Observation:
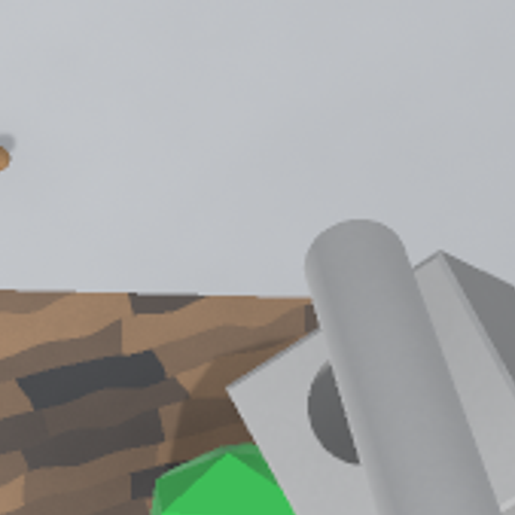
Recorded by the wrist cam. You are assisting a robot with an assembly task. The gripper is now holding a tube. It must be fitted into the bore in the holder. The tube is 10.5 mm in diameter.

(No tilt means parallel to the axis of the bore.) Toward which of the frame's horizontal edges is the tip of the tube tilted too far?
Toward the top edge
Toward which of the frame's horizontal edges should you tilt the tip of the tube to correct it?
Toward the bottom edge
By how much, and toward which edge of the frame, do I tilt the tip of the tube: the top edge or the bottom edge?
30° toward the bottom edge
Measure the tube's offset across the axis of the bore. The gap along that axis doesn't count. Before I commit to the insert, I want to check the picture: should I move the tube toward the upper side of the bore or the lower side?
Move it toward the lower side in the picture.
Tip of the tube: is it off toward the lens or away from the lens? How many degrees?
Away from the lens, 41°
